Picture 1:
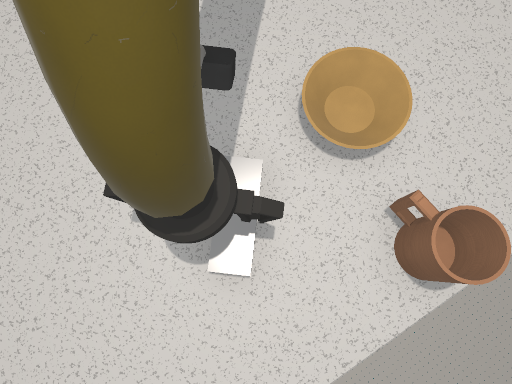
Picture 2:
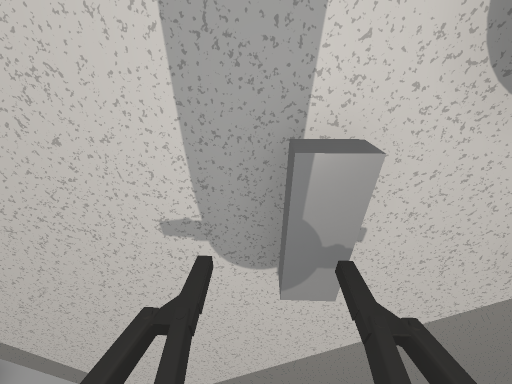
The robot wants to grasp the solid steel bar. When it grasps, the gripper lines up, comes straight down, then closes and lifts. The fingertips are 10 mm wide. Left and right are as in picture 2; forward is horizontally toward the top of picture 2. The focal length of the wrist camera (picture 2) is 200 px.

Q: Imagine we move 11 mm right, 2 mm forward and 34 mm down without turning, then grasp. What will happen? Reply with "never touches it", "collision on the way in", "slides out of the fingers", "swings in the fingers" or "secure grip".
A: collision on the way in

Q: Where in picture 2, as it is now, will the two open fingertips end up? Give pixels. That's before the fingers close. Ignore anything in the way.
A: [237, 223] and [338, 226]

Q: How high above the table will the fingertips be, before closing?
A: 4 mm
